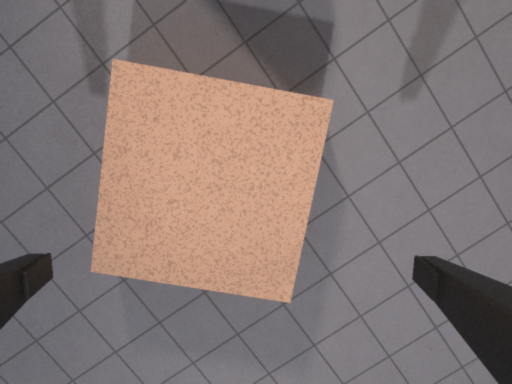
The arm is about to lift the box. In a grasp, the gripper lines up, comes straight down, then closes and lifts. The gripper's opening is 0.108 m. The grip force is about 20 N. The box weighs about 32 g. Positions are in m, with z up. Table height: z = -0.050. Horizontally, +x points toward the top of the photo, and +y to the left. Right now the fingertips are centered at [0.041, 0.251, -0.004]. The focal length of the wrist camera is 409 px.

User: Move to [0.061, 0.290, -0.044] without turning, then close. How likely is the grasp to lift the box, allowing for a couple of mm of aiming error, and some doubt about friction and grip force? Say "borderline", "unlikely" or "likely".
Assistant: unlikely

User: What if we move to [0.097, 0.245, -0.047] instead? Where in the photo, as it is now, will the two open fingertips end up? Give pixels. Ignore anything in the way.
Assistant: [106, 78] and [394, 82]

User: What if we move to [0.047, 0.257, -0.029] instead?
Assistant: [67, 222] and [370, 224]

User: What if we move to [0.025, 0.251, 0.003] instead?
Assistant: [47, 325] and [418, 326]

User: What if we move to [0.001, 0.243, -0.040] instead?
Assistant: [122, 323] and [388, 323]

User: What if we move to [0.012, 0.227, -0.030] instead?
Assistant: [155, 310] and [440, 311]

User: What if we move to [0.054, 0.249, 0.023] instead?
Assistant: [1, 258] and [471, 260]

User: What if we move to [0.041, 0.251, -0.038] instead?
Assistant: [94, 230] and [377, 232]
